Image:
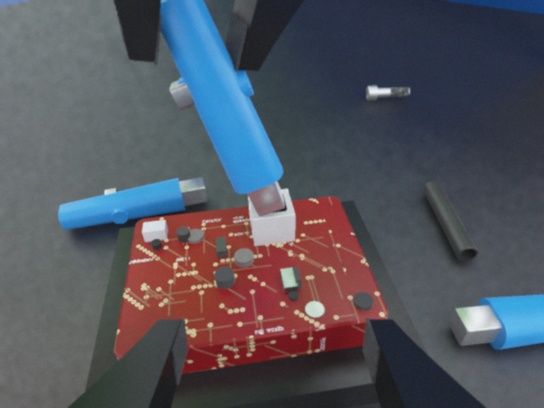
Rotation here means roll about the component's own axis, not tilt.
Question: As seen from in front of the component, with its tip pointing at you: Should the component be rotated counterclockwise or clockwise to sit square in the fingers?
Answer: Clockwise
